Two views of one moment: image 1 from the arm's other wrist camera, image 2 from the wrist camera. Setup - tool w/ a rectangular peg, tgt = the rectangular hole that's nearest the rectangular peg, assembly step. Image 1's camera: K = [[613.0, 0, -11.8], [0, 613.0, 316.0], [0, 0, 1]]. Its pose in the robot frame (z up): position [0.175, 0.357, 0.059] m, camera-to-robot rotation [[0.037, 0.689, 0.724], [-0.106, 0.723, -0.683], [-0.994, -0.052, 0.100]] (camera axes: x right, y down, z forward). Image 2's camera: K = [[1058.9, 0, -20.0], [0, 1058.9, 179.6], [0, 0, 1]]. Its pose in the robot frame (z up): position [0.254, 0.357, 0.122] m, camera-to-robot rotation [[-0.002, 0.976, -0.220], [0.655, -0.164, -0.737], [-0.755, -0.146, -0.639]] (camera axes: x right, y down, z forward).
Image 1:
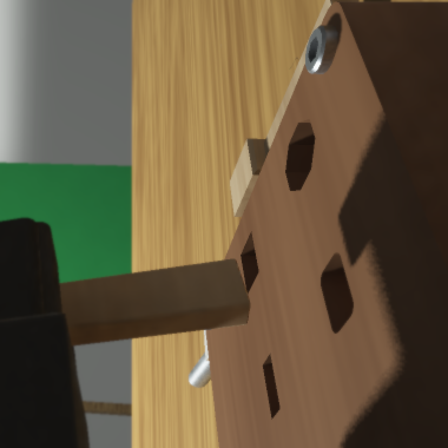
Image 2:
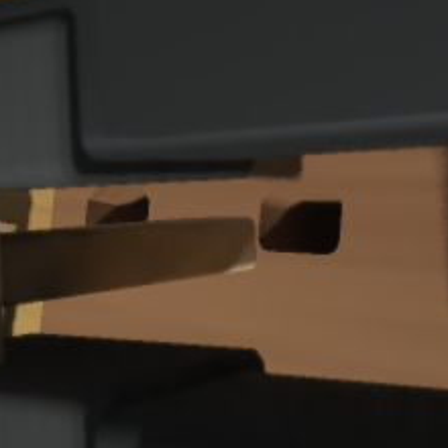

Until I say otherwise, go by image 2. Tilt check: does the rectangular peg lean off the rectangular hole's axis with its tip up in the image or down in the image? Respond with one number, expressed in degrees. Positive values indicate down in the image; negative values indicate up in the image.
-8

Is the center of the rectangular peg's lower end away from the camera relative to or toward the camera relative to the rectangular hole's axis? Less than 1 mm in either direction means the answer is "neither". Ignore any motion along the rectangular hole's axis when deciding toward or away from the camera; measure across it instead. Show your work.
Image 2: tip at (217, 242), rectangular hole at (298, 222)
Image 1: tip at (241, 291), rectangular hole at (336, 292)
Let g be the gap along the axis, d the offset away from image 2's camera, and s the offset downward in image 2
s ≈ 3.7 mm
In image 2 it looks 7.3 mm out along the axis: 0.55 g + 0.83 d - 0.02 s = 7.3
In image 1 it looks 11.6 mm out along the axis: 0.92 g + 0.2 d + 0.35 s = 11.6
Solving: g = 10.8 mm, d = 1.7 mm
So: Away

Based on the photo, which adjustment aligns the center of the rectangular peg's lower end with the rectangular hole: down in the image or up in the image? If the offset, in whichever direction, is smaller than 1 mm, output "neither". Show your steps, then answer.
Tip at (217, 242), rectangular hole at (298, 222)
Gap along the axis ≈ 10.9 mm
Pushed straight in, it lands at (278, 253)
Its miss has a component of 33.9 px down in the image
Scale that way ≈ 9.22 px/mm
Offset = 33.9 / 9.22 = 3.7 mm
So: Up

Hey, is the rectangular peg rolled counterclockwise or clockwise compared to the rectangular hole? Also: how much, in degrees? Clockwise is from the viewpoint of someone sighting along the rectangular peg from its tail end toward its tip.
Counterclockwise, 3°

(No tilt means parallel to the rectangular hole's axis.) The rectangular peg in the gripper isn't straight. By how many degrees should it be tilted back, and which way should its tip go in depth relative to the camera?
8°, tip toward the camera

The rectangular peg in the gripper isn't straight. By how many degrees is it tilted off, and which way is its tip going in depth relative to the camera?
8°, tip away from the camera
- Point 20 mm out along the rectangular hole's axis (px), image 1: (180, 285)
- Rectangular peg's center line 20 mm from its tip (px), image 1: (97, 310)
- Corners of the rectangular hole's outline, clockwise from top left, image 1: (338, 247), (355, 309), (334, 338), (318, 277)
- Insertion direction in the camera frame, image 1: [0.99, 0.05, -0.10]
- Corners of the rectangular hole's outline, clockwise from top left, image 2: (261, 192), (343, 193), (338, 255), (256, 250)
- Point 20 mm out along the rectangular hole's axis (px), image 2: (181, 197)
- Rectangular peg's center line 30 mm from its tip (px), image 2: (25, 264)
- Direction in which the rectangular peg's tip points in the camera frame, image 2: [0.69, -0.02, 0.73]
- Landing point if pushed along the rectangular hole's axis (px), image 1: (322, 294)

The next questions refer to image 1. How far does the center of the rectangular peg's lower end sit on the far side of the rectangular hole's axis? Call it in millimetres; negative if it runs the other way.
4.0

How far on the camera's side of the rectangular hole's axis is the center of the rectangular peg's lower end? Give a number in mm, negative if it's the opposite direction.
-4.0
